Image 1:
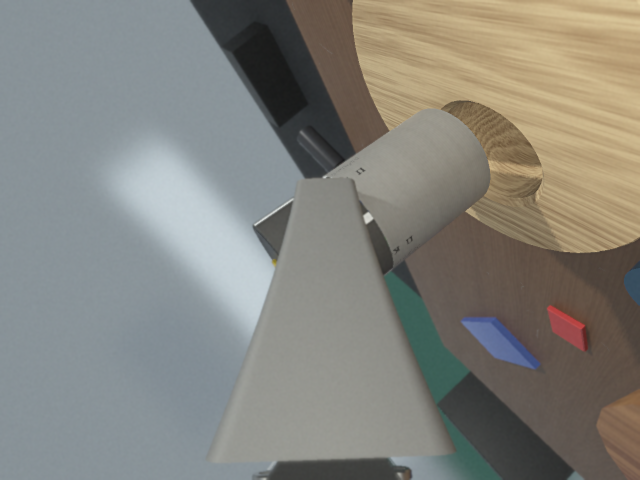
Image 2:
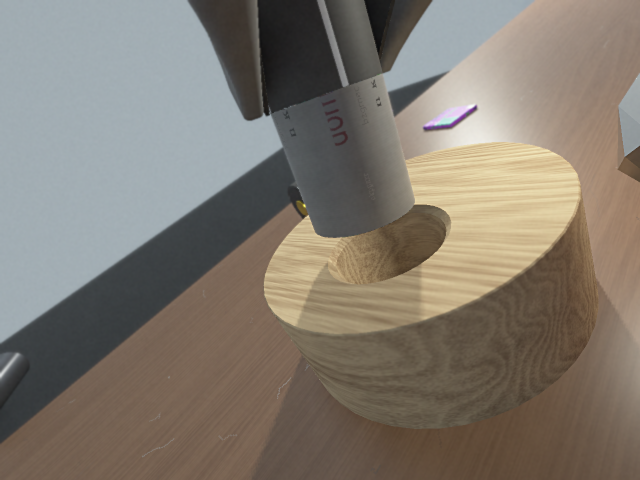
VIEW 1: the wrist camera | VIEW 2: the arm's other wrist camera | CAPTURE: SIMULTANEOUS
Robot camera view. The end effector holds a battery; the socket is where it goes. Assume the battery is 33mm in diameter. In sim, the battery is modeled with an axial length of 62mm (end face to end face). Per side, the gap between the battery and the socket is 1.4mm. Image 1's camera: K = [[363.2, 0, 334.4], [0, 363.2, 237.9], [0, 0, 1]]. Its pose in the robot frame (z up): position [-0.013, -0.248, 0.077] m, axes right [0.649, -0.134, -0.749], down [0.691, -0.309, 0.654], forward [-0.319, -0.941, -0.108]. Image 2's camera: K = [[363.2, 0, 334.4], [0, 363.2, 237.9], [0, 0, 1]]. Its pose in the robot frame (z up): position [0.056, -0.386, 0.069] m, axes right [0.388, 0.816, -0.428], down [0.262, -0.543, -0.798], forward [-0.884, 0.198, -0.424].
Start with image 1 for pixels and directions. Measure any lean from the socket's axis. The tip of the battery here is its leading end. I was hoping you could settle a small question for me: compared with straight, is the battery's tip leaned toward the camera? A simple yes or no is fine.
No
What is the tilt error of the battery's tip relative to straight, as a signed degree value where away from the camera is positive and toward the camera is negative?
+7.8°
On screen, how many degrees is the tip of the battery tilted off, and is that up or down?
4.0°, down
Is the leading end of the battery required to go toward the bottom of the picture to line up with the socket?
Yes
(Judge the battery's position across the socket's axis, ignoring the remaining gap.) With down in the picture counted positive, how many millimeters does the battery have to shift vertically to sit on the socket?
7.7 mm
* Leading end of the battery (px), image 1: (446,157)
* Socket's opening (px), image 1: (484,157)
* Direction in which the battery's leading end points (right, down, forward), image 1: [0.78, -0.58, 0.24]
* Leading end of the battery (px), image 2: (363,214)
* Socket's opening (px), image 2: (386,240)
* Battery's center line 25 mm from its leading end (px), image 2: (339,136)
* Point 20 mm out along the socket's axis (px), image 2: (360,184)
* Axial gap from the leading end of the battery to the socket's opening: 7.9 mm
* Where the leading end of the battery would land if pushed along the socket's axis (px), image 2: (373,234)
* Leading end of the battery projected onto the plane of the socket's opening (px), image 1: (464,141)
